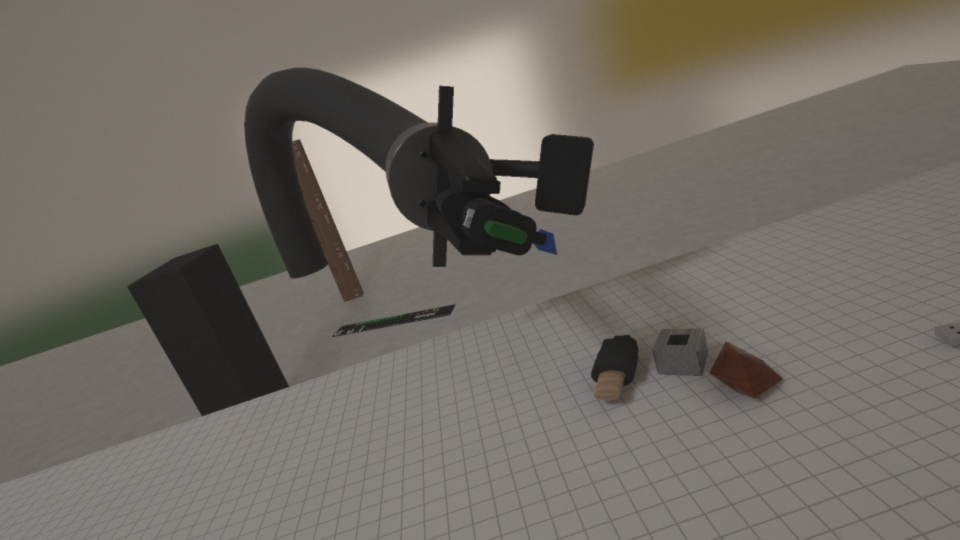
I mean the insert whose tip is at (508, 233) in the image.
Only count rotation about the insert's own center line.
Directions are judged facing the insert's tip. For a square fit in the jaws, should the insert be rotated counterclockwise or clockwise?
Counterclockwise
